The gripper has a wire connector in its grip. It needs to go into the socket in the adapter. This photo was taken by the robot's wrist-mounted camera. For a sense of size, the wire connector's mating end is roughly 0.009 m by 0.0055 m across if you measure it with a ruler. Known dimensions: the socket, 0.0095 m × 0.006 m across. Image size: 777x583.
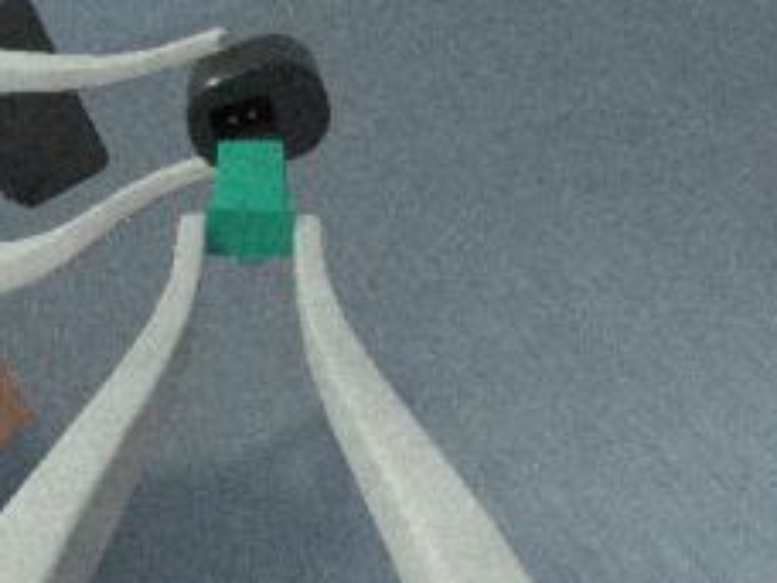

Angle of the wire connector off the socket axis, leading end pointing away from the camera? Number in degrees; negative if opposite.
-1

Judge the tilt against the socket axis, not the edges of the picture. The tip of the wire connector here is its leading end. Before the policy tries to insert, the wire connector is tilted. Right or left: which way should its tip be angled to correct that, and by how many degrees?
Left, 2 degrees

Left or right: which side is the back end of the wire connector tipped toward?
Left

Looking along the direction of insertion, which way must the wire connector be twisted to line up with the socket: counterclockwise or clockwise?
counterclockwise

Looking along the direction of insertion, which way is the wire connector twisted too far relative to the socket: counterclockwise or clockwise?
clockwise

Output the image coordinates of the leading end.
[251, 160]

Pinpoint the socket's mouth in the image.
[242, 120]

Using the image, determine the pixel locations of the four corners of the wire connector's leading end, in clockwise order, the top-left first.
[218, 140], [284, 141], [283, 179], [218, 178]

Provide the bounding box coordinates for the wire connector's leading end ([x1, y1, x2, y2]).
[218, 140, 284, 179]

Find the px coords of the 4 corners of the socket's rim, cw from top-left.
[205, 111], [268, 92], [279, 129], [218, 148]

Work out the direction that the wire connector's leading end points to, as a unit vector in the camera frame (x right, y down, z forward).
[-0.01, -0.39, 0.92]

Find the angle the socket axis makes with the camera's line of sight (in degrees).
18°

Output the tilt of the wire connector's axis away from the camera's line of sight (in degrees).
21°

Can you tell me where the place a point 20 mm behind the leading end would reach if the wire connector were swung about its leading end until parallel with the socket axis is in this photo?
[257, 215]

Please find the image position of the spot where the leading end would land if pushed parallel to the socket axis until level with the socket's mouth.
[248, 130]

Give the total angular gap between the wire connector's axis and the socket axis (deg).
2°
